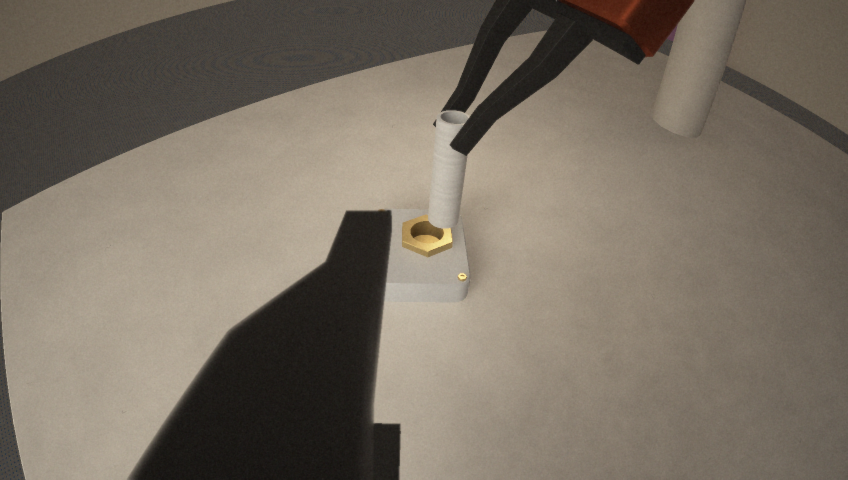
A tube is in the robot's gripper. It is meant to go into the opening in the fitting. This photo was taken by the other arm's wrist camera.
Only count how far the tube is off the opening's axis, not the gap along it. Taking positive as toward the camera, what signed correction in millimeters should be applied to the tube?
+5.7 mm
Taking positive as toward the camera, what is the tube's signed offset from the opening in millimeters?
-5.7 mm
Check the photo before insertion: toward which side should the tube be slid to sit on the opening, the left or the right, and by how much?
The left, 9.0 mm
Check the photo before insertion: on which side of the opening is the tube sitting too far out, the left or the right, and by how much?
The right, 9.0 mm
